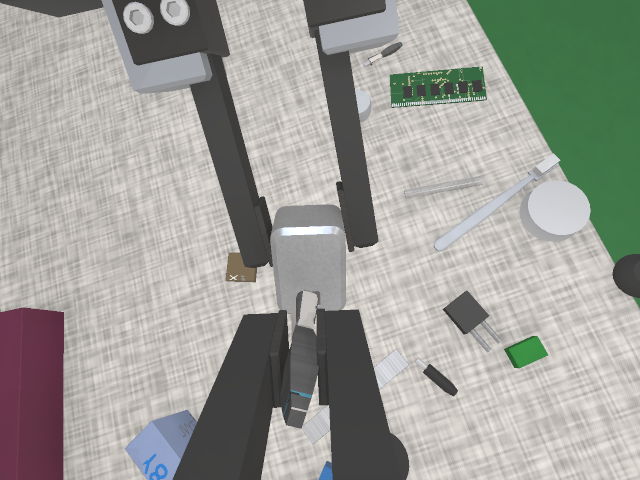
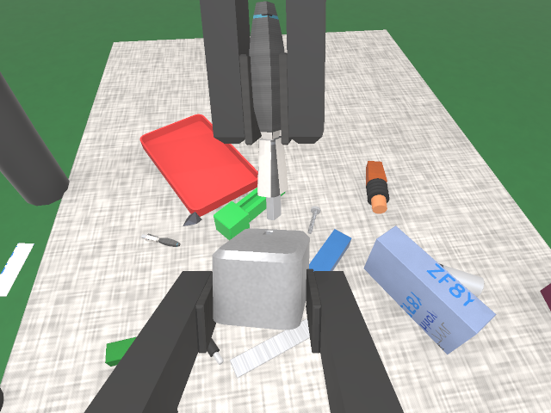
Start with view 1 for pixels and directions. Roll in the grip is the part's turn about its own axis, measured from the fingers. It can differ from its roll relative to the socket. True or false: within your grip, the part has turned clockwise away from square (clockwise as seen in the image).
True
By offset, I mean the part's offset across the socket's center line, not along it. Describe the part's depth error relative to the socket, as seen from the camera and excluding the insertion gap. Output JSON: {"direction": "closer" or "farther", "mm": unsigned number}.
{"direction": "closer", "mm": 4.1}
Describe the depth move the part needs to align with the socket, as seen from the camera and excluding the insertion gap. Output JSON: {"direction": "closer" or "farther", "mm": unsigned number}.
{"direction": "farther", "mm": 4.1}
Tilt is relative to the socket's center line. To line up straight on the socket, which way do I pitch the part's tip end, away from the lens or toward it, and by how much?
Toward the lens, 14.0°
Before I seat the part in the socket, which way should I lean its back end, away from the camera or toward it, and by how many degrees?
Away from the camera, by 14.0 degrees.
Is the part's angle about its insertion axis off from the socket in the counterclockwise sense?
No.
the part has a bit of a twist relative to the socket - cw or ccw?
cw
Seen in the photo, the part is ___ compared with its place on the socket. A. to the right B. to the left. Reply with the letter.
B
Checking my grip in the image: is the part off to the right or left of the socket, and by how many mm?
Left, 2.7 mm
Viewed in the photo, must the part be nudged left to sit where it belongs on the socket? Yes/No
No
